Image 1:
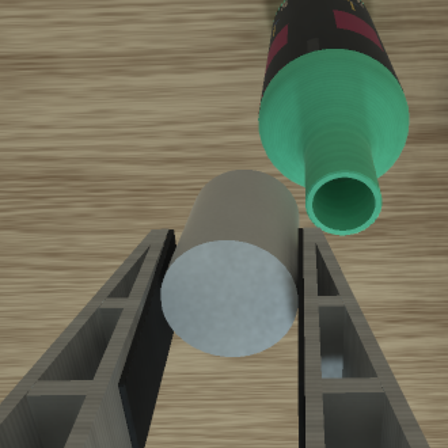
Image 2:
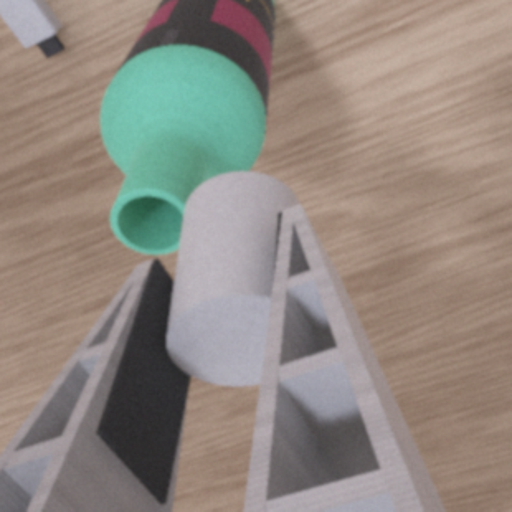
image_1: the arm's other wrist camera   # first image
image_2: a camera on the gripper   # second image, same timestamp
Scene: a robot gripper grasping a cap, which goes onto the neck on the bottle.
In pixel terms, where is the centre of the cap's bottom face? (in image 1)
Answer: (246, 217)
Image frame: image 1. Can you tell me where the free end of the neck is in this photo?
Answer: (343, 204)
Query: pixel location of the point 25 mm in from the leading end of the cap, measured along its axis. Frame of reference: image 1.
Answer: (229, 298)
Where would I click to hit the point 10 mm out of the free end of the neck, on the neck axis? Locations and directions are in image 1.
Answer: (347, 234)
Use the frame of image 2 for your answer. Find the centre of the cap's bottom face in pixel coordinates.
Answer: (243, 215)
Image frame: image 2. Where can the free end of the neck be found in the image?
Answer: (151, 223)
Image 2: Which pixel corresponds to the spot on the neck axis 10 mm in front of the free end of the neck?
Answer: (139, 259)
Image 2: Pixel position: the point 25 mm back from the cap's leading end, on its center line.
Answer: (240, 339)
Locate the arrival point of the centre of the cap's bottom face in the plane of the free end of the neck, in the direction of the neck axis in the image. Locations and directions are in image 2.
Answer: (246, 194)
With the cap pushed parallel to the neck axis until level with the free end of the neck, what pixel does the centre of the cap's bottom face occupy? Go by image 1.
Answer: (248, 199)
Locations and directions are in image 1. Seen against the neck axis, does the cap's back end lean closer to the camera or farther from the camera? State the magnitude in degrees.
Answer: Closer, 7°
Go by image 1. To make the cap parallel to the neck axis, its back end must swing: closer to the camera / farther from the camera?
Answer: Farther
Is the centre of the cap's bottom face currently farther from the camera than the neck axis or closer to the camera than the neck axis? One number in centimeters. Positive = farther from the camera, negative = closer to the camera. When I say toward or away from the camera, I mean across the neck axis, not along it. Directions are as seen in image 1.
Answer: -0.10
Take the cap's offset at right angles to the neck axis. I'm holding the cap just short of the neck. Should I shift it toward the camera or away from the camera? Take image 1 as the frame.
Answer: I should shift it away from the camera.
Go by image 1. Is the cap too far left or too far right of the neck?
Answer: left
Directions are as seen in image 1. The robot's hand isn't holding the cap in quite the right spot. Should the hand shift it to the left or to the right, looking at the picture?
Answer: It should shift it to the right.
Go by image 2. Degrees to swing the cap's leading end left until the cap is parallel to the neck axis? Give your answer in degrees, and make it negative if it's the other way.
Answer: -4
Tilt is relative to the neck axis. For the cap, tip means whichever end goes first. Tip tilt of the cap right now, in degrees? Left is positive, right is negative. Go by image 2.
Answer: +4°
